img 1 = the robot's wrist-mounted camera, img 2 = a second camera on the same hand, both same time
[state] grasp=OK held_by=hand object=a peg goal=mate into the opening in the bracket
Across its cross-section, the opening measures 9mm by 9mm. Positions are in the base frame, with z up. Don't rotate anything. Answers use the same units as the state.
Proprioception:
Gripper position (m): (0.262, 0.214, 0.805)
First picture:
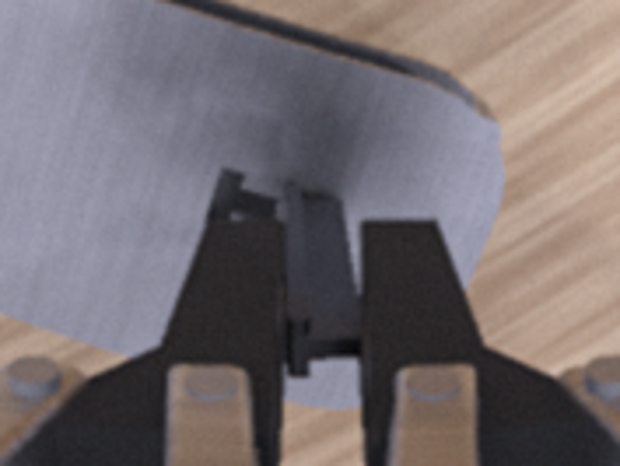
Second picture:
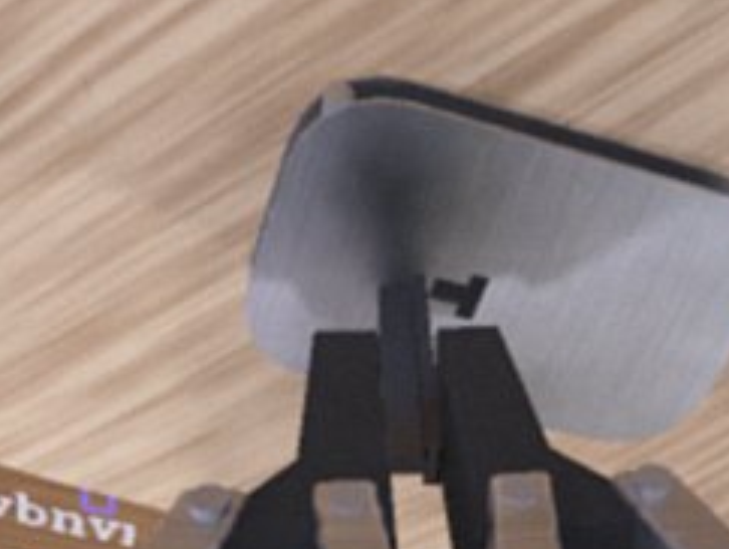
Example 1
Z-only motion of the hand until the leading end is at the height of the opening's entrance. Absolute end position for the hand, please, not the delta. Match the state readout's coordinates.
(0.262, 0.214, 0.805)
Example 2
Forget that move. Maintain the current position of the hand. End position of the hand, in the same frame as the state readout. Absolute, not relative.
(0.262, 0.214, 0.805)
